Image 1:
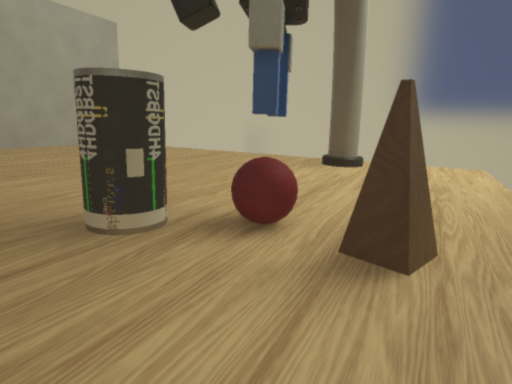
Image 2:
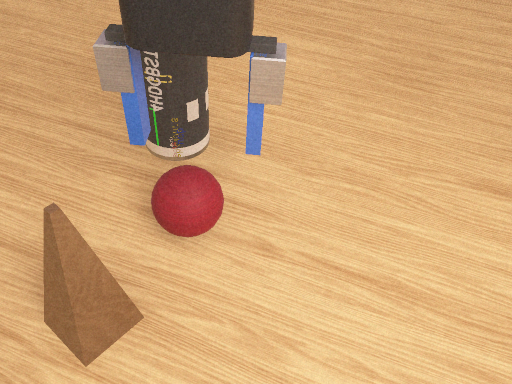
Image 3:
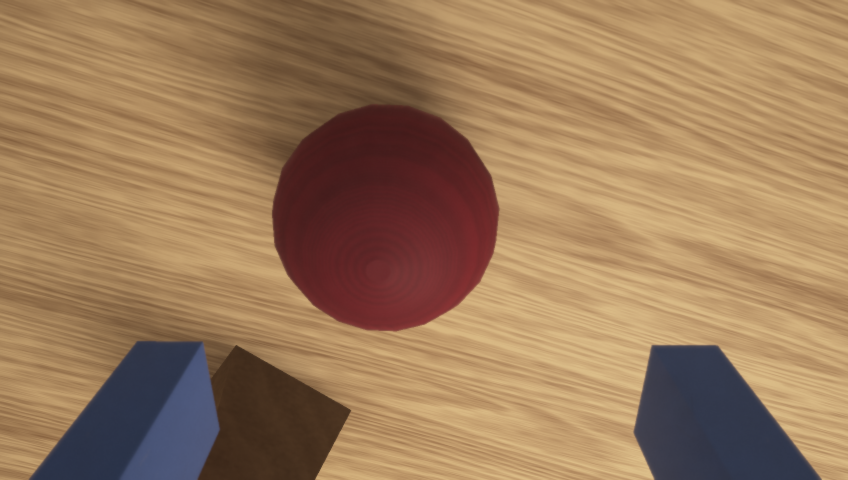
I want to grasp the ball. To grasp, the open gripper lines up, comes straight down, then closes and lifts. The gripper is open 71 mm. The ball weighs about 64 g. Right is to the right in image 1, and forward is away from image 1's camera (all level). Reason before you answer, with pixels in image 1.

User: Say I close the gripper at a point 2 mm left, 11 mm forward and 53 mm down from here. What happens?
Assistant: Open fingertips: [261, 179] and [271, 168]
Their height above the table: 41 mm
Way in: a finger hits the ball at [265, 164].
Answer: A finger hits the ball on the way in.
